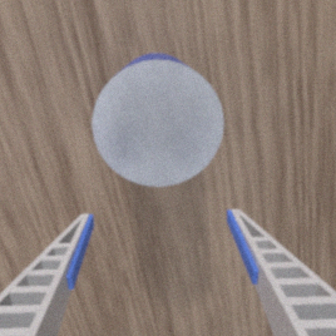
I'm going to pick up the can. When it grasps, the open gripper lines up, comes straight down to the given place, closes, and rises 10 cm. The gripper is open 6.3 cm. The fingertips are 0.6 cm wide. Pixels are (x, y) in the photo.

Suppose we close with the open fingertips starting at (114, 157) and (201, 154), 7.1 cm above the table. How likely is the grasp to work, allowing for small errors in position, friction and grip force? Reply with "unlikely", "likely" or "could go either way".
unlikely
